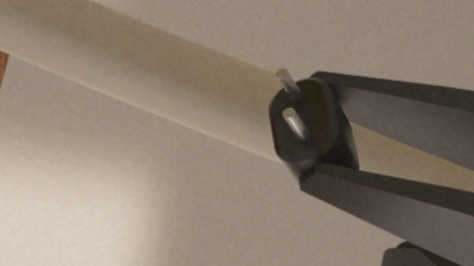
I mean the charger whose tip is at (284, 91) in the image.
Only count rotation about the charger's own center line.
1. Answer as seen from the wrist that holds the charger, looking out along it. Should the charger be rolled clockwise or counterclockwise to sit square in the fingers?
Counterclockwise
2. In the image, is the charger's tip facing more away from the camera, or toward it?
Toward
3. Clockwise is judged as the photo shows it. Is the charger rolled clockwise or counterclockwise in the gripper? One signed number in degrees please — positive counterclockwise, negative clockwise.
7
